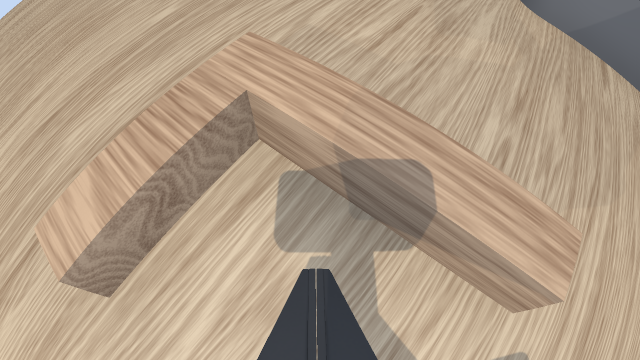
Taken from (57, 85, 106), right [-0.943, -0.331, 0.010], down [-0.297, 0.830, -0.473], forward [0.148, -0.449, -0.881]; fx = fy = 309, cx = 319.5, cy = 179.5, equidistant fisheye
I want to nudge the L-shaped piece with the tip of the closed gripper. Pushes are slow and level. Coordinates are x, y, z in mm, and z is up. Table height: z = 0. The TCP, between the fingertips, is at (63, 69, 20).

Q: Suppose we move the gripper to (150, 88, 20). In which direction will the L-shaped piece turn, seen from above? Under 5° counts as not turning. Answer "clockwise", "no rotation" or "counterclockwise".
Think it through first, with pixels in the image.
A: The push goes from (315, 273) to (76, 222).
In the image, it goes mostly left.
The center of mass is at (288, 167). Projected to the push's height, it's at (287, 160).
The push's line passes below the center of mass.
Pushing left, below the center of mass, turns it clockwise.
Answer: clockwise

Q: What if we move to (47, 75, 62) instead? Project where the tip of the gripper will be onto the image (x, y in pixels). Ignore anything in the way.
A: (402, 287)
